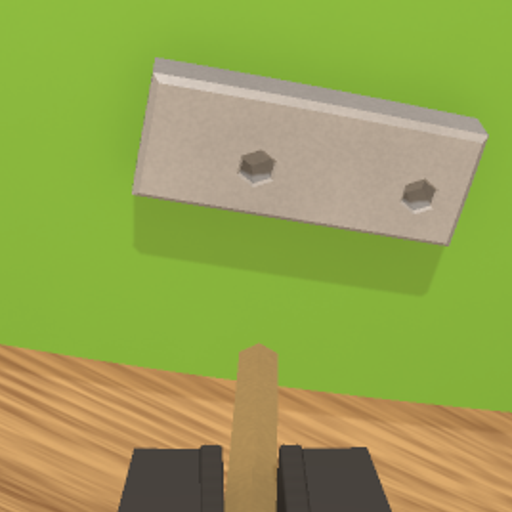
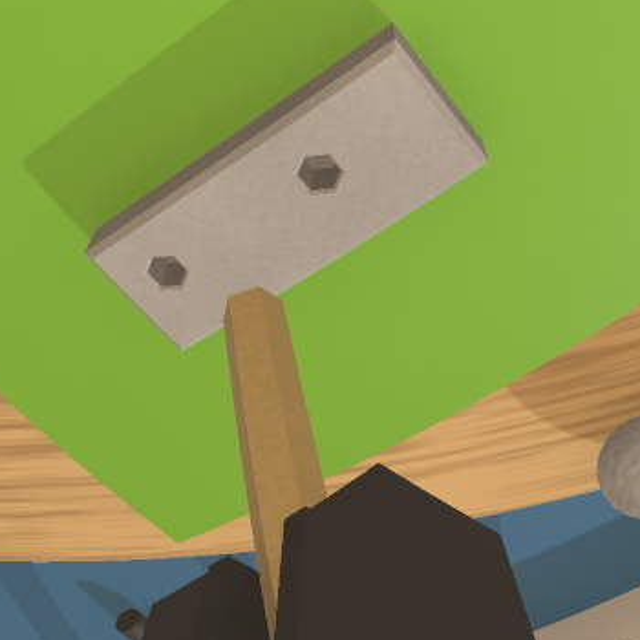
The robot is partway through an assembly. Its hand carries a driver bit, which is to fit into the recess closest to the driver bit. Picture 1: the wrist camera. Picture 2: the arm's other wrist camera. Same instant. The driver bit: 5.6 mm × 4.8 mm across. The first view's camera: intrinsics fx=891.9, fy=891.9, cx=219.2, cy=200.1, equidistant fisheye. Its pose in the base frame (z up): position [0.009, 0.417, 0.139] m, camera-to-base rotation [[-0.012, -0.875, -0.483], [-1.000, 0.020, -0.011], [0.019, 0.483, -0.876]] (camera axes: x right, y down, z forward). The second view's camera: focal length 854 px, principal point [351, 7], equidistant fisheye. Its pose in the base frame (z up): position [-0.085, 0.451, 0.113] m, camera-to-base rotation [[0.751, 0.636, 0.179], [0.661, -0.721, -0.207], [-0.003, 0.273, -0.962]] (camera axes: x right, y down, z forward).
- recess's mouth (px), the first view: [257, 168]
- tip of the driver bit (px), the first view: [258, 361]
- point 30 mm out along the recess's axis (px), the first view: [270, 273]
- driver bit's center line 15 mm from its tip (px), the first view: [255, 424]
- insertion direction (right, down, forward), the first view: [-0.02, -0.48, 0.88]
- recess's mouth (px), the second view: [318, 174]
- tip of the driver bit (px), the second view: [252, 308]
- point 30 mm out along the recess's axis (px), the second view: [307, 309]
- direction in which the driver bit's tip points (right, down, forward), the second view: [-0.20, -0.34, 0.92]
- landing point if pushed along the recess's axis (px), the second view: [284, 130]
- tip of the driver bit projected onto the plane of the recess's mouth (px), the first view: [244, 209]
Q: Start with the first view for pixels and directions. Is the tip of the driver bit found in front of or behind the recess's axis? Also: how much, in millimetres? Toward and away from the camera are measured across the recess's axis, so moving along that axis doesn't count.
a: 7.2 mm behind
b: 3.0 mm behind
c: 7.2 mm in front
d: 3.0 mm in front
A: a
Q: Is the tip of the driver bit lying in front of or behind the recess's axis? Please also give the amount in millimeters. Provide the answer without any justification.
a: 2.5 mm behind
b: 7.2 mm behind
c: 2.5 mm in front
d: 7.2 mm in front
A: b
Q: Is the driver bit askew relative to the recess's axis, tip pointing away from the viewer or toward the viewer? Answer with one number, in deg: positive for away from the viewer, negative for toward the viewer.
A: 12
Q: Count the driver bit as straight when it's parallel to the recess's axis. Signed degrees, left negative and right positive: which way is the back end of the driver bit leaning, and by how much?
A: -3°
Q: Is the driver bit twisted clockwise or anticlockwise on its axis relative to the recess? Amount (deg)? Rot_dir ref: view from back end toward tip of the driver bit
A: anticlockwise, 10°
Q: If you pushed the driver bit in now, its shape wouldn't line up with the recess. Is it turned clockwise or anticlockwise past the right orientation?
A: It's turned anticlockwise past it.
